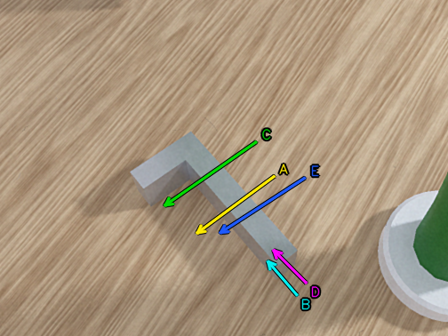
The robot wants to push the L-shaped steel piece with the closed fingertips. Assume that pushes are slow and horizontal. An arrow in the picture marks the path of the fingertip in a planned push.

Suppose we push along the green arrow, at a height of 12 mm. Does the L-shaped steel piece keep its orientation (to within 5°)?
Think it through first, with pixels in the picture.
The push goes from (255, 142) to (165, 205).
In the picture, it goes mostly left.
The center of mass is at (215, 196).
The push's line passes above the center of mass.
Pushing left, above the center of mass, turns it counterclockwise.
Answer: No.
